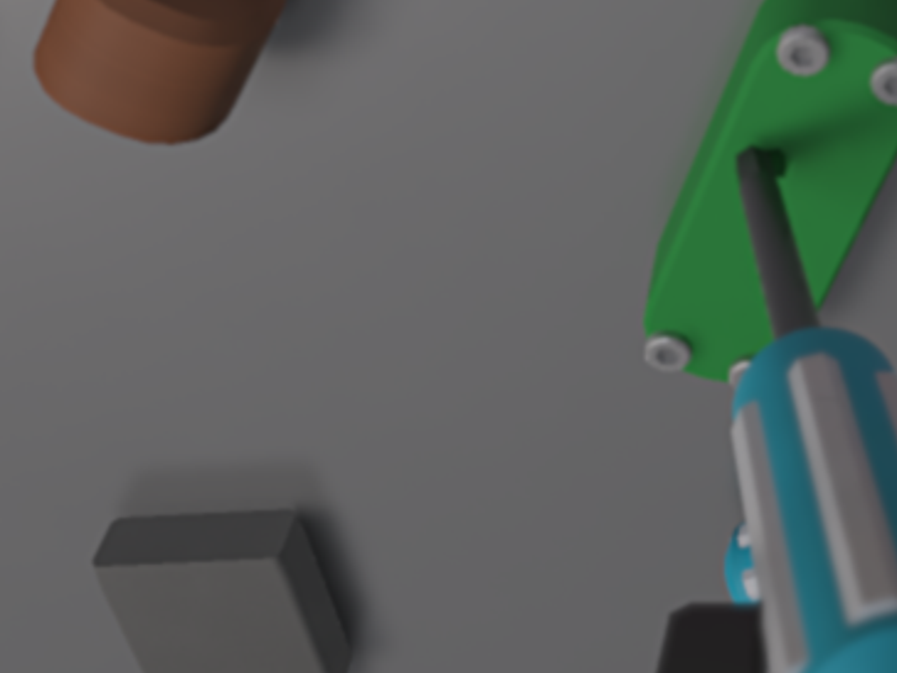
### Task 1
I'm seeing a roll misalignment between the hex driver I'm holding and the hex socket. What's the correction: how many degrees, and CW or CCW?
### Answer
21.4° CW

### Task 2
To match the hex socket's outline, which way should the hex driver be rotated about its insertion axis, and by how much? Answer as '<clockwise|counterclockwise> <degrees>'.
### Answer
clockwise 21.4

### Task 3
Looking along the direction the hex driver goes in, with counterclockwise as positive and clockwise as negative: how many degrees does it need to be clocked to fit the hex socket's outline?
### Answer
-21.4°

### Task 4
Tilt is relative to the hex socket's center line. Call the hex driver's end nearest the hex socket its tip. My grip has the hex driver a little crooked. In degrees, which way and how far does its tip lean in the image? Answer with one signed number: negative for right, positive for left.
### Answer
8.3°

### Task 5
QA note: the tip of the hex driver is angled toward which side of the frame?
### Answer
Left

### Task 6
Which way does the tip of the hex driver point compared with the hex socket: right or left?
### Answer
Left

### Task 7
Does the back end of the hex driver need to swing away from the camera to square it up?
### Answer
Yes

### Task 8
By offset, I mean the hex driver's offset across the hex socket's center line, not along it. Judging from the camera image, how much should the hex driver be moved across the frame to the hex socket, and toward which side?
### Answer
2.6 mm toward the right

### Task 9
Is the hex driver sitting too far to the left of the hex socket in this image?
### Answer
Yes

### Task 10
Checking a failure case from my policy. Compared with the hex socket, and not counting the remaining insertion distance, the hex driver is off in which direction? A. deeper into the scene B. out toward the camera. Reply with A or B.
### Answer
B

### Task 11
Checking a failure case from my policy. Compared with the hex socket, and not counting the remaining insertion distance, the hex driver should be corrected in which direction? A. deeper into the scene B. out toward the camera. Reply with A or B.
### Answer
A
